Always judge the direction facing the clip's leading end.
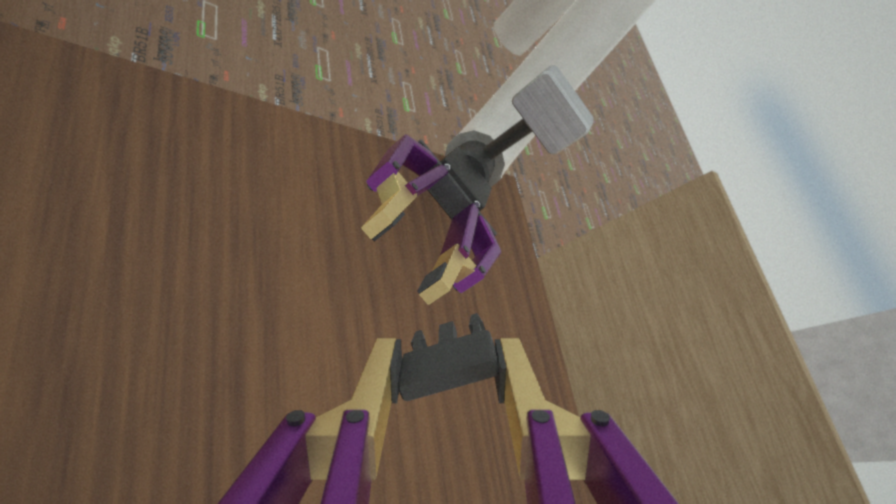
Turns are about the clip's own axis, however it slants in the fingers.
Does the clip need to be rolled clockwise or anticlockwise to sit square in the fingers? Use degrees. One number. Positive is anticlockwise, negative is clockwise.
+18

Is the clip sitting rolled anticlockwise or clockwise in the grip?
Clockwise

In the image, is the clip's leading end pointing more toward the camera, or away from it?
Away
